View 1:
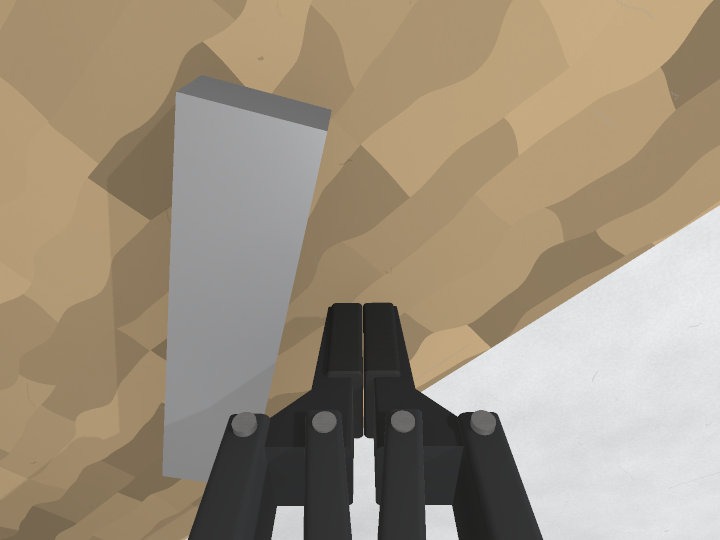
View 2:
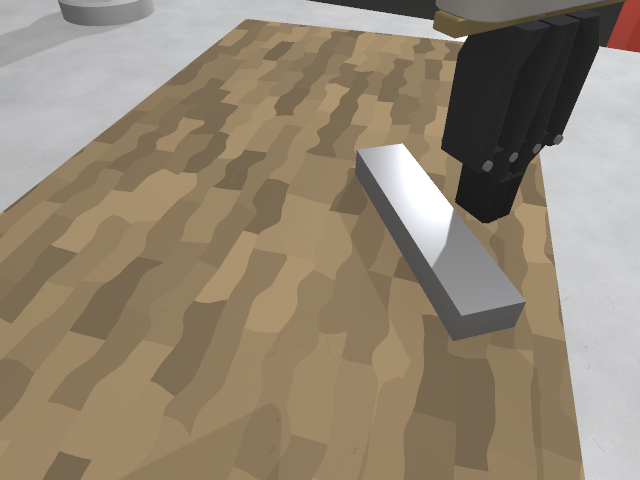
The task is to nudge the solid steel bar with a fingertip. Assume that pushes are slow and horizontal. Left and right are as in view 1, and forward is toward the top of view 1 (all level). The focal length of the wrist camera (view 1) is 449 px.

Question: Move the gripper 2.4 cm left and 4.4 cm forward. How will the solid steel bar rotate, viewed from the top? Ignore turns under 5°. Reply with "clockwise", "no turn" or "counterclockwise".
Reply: counterclockwise
